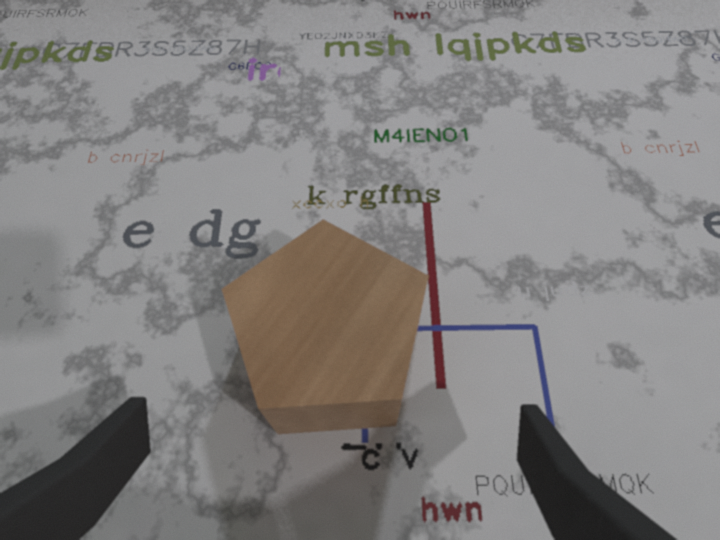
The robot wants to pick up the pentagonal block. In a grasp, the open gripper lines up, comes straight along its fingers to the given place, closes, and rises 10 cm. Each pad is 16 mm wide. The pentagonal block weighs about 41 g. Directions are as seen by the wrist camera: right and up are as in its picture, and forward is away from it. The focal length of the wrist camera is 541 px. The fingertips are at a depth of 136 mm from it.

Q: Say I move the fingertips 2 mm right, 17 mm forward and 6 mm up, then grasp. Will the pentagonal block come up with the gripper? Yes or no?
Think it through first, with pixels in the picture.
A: Open fingertips: [179, 387] and [507, 393]
Their height above the table: 14 mm
Way in: clear.
The fingers overlap it by 20 mm from their tips.
Width at the pads: 43 mm
Once gripped, the pads press on it about 20° from head-on.
Weight: about 41 g
Center of mass: [330, 334]
The pads can hold that.
Answer: Yes

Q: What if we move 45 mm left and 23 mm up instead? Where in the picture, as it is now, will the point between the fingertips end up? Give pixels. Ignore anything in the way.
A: [152, 339]

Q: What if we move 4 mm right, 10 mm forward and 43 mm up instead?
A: [348, 259]

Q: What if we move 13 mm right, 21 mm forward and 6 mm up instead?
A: [381, 389]

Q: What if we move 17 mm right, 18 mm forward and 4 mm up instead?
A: [394, 398]

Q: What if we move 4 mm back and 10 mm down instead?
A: [331, 476]

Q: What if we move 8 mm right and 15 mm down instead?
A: [363, 488]

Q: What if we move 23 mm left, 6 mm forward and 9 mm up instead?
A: [247, 386]
